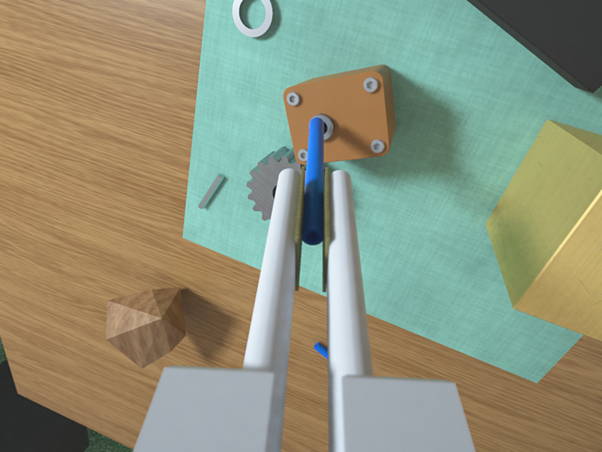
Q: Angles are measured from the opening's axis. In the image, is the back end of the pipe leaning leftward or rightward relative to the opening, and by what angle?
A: Rightward, 14°
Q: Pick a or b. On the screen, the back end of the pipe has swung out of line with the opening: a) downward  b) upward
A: a
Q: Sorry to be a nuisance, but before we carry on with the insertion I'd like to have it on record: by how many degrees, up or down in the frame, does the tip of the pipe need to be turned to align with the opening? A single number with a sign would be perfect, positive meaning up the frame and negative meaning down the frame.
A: -11°
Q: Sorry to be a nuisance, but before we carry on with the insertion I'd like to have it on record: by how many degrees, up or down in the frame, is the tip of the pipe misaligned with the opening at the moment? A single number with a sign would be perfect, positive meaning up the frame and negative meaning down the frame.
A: +11°
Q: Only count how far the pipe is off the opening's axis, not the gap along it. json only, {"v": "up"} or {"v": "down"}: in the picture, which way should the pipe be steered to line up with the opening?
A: {"v": "down"}
